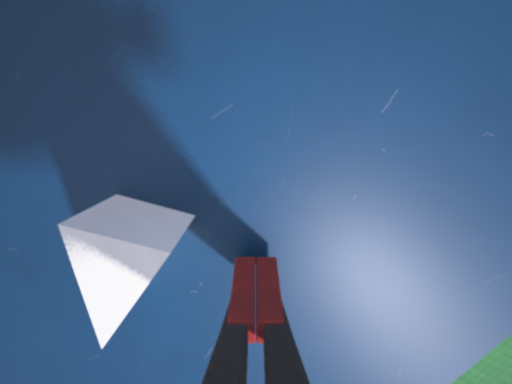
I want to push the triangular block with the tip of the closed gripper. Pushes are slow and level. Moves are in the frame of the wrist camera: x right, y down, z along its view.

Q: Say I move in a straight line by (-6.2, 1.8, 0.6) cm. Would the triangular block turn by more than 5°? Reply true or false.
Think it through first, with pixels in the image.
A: The push goes from (255, 266) to (128, 298).
In the image, it goes mostly left.
The center of mass is at (134, 254). Projected to the push's height, it's at (146, 241).
The push's line passes below the center of mass.
Pushing left, below the center of mass, turns it clockwise.
Answer: true
